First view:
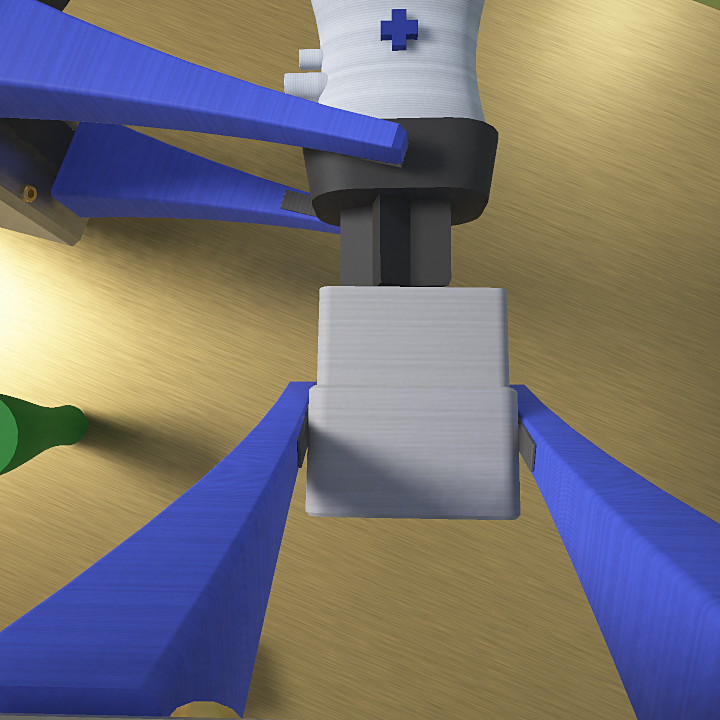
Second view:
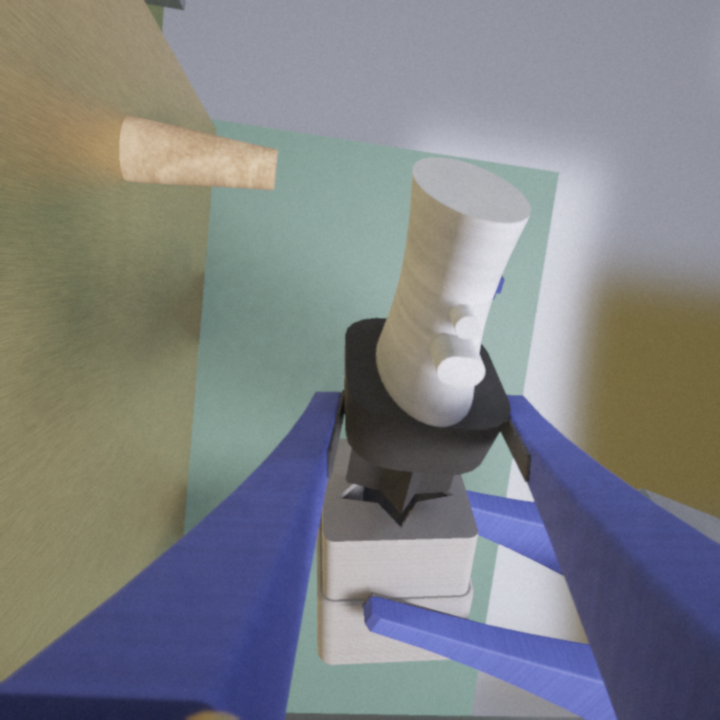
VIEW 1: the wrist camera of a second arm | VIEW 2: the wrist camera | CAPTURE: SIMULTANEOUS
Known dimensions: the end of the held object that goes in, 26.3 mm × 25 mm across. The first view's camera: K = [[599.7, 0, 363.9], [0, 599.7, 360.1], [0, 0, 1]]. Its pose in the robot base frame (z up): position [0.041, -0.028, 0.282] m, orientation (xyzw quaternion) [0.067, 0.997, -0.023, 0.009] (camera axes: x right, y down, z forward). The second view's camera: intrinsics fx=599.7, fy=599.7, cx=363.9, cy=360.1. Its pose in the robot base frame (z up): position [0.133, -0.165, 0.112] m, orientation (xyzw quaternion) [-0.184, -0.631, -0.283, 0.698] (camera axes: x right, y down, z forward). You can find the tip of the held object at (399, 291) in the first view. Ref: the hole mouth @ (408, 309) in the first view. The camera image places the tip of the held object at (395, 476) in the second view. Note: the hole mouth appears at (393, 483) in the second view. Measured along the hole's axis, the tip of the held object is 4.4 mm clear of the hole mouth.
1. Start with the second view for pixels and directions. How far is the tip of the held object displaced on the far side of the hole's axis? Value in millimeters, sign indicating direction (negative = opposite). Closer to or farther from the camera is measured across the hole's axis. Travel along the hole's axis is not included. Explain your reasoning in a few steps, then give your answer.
The second view: tip at (395, 476), hole at (393, 483)
The first view: tip at (399, 291), hole at (408, 309)
Let g be the gap along the axis, d the offset away from the second view's camera, and s the offset to the right in the second view
s ≈ 0.4 mm
In the second view it looks 1.9 mm out along the axis: 0.74 g + 0.67 d = 1.9
In the first view it looks -2.1 mm across the axis (right is positive): 0.99 d - 0.11 s = -2.1
Solving: g = 4.4 mm, d = -2.1 mm
Final answer: -2.1
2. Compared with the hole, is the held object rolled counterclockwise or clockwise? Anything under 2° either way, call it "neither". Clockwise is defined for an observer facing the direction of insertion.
neither
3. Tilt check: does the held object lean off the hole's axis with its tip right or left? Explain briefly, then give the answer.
Tip at (395, 476)
50 mm back along its center line: (440, 299)
If it were straight, that would be at (410, 295)
The difference has a component of 29.4 px right
At about 4.74 px/mm, that's 29.4 / 4.74 = 6.2 mm
Its rear end leans asin(6.2 / 50) = 7° that way, so its tip points left
Final answer: Left
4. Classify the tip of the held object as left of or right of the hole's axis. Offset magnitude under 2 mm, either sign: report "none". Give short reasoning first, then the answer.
Tip at (395, 476), hole at (393, 483)
Gap along the axis ≈ 4.4 mm
Pushed straight in, it lands at (394, 489)
Its miss has a component of 1.5 px right
Scale that way ≈ 3.87 px/mm
Offset = 1.5 / 3.87 = 0.4 mm
Final answer: none
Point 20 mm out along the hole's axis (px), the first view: (408, 227)
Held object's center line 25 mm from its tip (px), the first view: (399, 185)
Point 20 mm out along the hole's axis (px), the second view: (398, 421)
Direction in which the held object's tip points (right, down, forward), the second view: [-0.16, 0.85, 0.51]
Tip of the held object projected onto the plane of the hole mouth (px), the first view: (399, 309)
